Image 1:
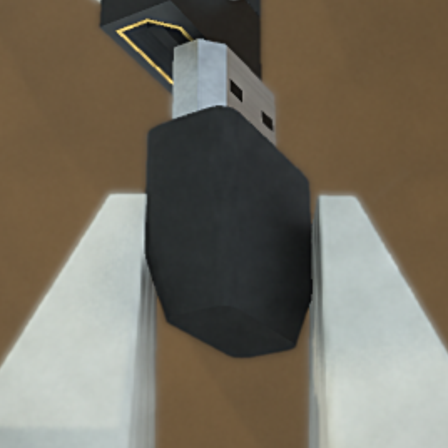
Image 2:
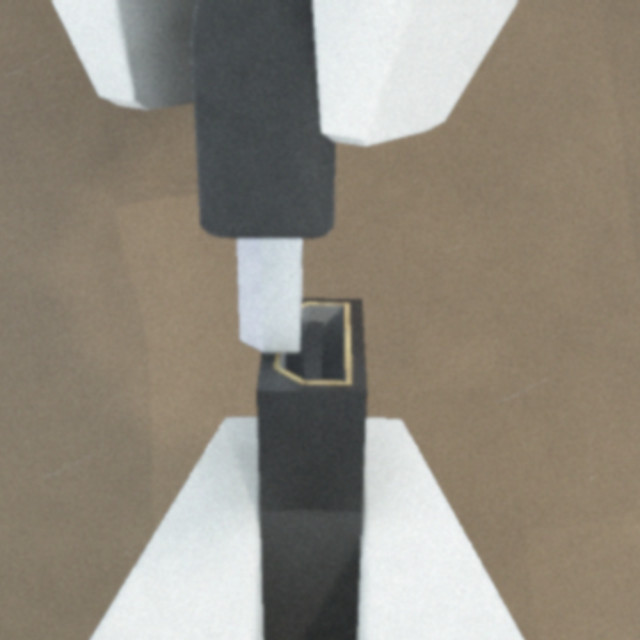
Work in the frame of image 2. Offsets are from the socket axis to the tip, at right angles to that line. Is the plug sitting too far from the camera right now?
Yes
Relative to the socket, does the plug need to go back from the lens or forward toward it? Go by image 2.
Forward toward the lens, 3 mm.
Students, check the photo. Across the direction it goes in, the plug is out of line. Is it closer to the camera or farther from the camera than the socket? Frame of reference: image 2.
Farther
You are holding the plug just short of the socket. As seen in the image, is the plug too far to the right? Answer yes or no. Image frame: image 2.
No
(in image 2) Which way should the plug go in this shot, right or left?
It should go right.
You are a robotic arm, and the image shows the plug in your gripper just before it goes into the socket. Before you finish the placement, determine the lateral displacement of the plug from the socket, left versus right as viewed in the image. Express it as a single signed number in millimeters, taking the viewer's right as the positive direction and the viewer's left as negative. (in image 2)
-3 mm
